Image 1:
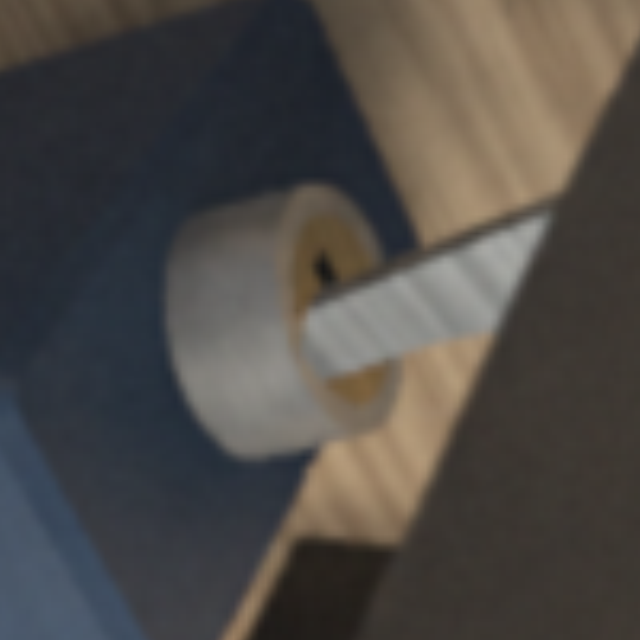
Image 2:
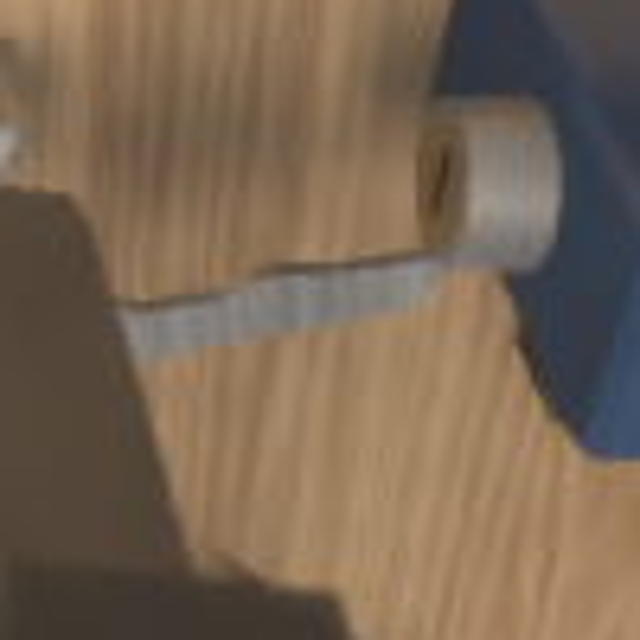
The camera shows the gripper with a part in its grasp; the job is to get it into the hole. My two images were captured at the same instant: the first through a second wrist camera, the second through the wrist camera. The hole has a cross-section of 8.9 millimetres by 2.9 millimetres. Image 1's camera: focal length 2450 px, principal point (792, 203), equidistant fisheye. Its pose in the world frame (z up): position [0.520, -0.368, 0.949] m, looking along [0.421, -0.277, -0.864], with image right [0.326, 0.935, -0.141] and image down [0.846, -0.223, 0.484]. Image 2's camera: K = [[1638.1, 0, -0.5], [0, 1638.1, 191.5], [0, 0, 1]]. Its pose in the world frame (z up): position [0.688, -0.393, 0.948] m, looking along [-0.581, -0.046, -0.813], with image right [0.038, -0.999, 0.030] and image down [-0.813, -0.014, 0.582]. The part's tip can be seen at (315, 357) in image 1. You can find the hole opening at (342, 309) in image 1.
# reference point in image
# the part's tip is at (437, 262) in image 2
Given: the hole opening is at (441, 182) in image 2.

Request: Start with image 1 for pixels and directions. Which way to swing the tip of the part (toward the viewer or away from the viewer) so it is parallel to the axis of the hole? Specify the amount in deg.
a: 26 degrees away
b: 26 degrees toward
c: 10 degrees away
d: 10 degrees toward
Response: d

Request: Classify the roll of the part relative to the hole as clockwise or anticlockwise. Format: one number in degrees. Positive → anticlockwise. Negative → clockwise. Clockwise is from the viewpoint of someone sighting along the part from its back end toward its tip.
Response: 8

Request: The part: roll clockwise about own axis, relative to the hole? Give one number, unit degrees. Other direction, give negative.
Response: -8

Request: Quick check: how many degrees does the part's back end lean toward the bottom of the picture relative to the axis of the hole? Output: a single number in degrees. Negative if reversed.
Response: -7

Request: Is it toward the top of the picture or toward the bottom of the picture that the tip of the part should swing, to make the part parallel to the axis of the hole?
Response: Up

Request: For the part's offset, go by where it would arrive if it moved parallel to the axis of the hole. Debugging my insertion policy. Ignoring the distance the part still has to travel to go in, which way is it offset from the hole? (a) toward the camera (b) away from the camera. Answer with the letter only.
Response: a

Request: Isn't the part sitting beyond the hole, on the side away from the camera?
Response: No
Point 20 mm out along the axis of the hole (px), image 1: (594, 248)
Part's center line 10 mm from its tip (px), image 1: (428, 313)
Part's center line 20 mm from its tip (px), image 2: (246, 300)
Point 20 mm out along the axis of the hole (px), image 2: (255, 180)
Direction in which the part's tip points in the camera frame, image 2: [0.98, -0.19, 0.02]
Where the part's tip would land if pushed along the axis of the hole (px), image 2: (463, 262)
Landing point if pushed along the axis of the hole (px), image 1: (282, 365)
